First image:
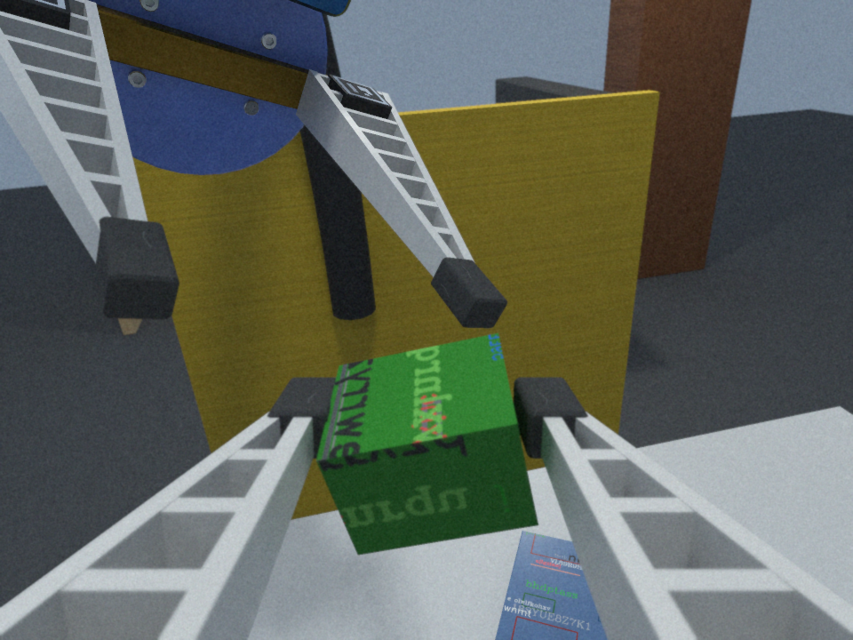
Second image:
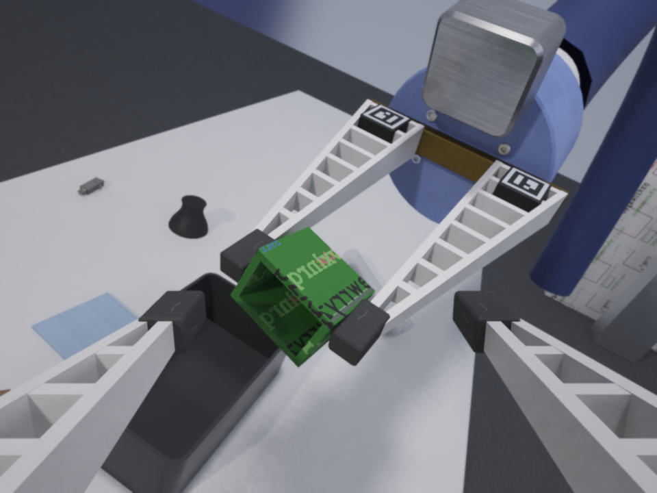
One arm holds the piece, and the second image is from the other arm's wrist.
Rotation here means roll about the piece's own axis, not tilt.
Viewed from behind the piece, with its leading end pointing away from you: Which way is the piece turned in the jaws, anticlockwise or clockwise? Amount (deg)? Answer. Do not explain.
anticlockwise, 14°
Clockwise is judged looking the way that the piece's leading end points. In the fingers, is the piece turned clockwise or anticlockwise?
anticlockwise
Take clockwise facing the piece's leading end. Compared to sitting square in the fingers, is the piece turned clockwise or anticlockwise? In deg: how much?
clockwise, 14°
